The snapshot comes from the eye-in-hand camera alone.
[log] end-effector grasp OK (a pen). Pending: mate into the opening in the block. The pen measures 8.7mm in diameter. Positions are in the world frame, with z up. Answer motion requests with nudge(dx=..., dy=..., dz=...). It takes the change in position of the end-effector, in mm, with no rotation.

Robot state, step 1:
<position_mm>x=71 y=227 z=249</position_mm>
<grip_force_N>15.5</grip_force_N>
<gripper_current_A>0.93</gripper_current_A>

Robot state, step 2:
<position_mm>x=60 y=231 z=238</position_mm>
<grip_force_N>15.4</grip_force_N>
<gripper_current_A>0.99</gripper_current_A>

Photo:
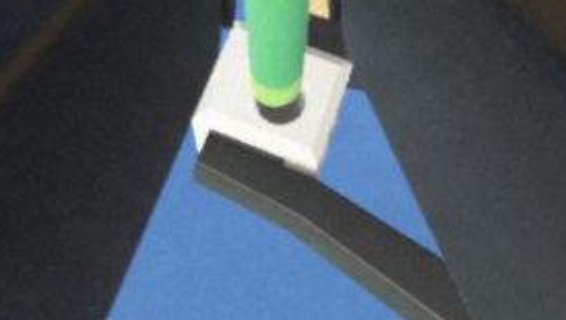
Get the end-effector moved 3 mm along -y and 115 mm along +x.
nudge(dx=115, dy=-3, dz=0)
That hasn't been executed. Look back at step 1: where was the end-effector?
x=71 y=227 z=249
